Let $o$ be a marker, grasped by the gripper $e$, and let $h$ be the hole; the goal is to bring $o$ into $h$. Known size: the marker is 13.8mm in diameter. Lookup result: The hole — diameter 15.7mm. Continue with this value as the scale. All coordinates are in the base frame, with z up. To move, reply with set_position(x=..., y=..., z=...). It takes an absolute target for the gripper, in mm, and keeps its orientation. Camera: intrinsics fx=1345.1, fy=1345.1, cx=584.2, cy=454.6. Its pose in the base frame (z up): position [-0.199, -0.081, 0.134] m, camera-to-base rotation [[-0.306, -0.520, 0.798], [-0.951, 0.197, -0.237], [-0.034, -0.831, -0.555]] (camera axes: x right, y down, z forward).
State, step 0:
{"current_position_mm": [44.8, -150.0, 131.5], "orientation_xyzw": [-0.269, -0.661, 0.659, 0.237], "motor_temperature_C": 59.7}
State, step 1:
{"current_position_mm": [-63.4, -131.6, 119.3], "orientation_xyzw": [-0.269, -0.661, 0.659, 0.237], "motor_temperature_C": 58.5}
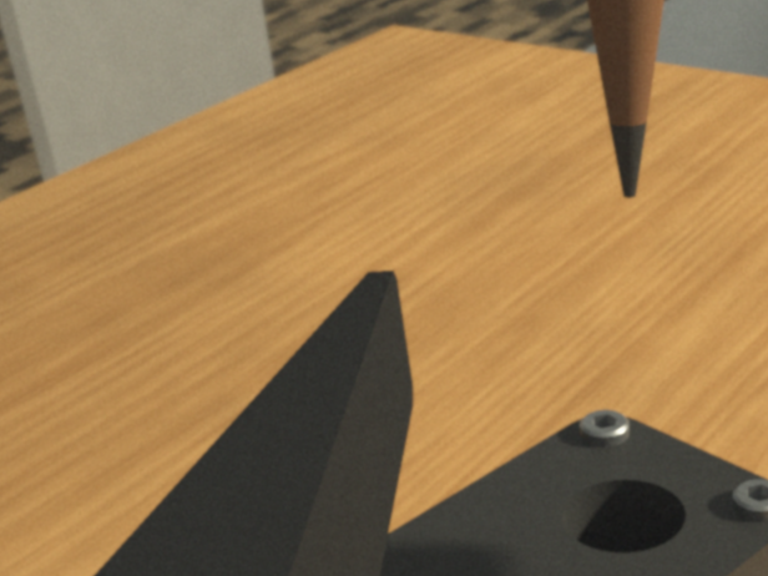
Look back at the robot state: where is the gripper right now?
[-63.4, -131.6, 119.3]
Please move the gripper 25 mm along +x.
set_position(x=-38.4, y=-131.6, z=119.3)
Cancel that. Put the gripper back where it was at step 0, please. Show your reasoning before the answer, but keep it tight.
Now at [-63.4, -131.6, 119.3]
Move by [108.2, -18.4, 12.2]
x: -63.4 + 108.2 = 44.8
y: -131.6 - 18.4 = -150.0
z: 119.3 + 12.2 = 131.5
=> set_position(x=44.8, y=-150.0, z=131.5)
